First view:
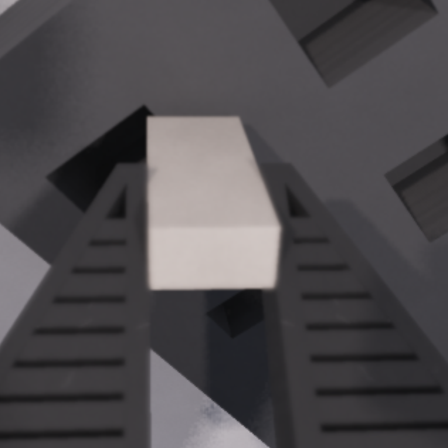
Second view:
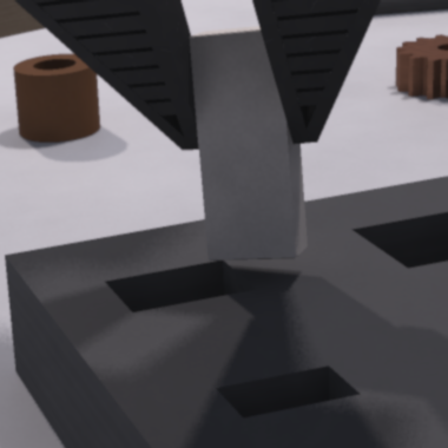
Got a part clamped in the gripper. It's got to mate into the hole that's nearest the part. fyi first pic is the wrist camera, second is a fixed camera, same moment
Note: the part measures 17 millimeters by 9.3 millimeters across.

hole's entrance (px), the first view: [121, 169]
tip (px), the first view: [192, 139]
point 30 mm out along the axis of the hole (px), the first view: [133, 269]
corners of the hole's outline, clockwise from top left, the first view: [44, 177], [144, 104], [196, 162], [100, 228]
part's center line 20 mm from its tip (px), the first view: [200, 185]
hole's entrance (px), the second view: [179, 285]
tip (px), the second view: [258, 254]
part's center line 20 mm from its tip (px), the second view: [250, 151]
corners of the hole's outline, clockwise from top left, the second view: [104, 281], [222, 259], [257, 289], [132, 312]
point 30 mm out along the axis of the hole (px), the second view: [172, 135]
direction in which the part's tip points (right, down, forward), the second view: [0.12, 0.96, 0.26]
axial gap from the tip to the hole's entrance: 4 mm
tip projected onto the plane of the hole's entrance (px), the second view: [258, 273]
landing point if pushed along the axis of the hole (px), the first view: [189, 129]

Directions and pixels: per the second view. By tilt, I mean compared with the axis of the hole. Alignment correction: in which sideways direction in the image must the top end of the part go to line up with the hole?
Right

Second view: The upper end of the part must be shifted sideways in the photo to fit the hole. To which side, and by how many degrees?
Right, 3°

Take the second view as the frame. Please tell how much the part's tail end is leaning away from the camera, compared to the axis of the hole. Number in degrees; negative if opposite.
+9

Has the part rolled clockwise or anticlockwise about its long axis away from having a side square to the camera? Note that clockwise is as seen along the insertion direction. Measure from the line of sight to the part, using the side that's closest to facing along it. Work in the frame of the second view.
clockwise

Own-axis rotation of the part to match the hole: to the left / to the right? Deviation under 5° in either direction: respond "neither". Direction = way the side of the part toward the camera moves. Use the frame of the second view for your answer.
right

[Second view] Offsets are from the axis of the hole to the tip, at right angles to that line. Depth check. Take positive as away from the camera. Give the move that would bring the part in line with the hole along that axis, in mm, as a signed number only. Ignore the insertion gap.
-4

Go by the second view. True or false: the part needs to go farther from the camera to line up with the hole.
False
